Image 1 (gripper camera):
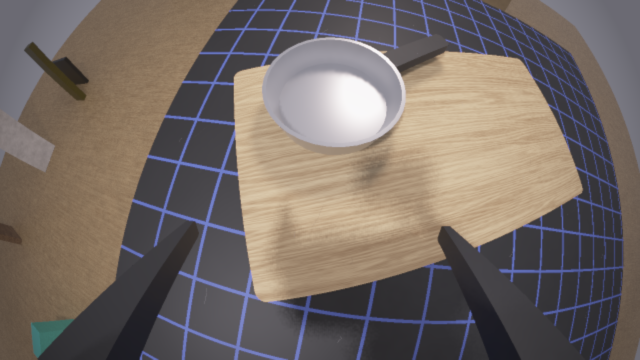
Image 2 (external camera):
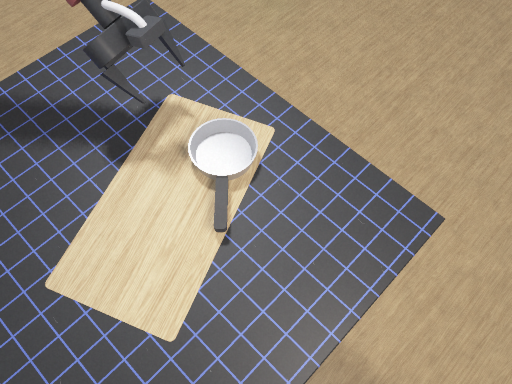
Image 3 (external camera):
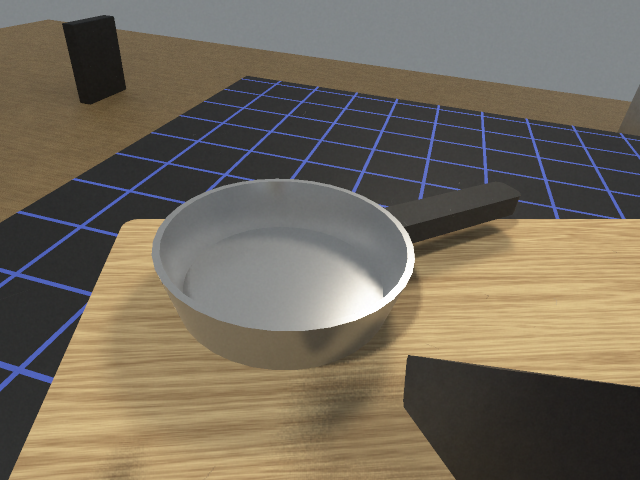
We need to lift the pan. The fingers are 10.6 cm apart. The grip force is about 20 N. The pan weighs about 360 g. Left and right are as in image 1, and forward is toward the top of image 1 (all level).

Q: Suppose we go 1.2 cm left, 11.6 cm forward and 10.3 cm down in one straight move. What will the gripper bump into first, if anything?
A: The pan
